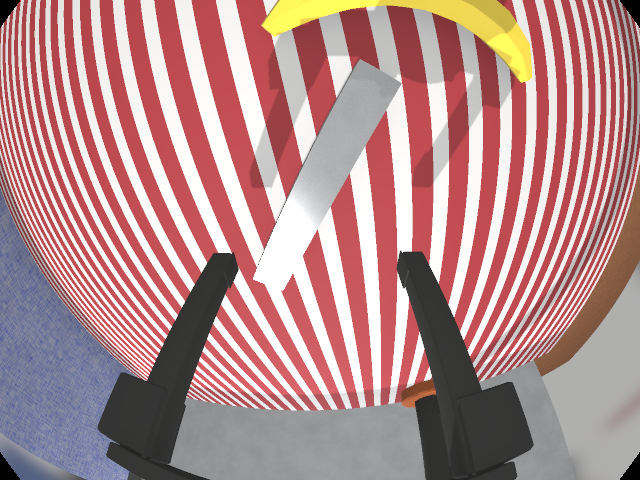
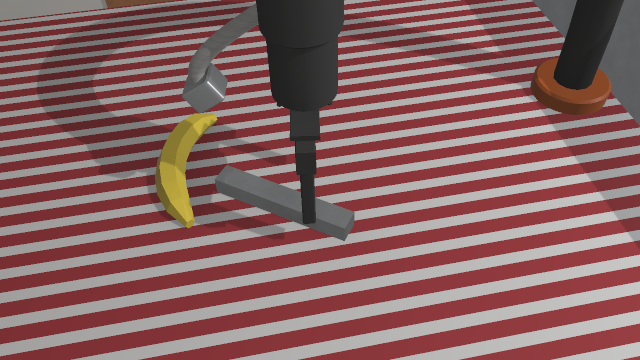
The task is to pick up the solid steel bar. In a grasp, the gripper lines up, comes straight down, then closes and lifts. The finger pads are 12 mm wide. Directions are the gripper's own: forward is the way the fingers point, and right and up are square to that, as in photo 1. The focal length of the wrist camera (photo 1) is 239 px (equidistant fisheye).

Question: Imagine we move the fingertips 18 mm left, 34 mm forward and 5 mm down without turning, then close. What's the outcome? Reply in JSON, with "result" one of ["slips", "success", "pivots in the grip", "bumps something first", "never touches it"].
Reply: {"result": "pivots in the grip"}
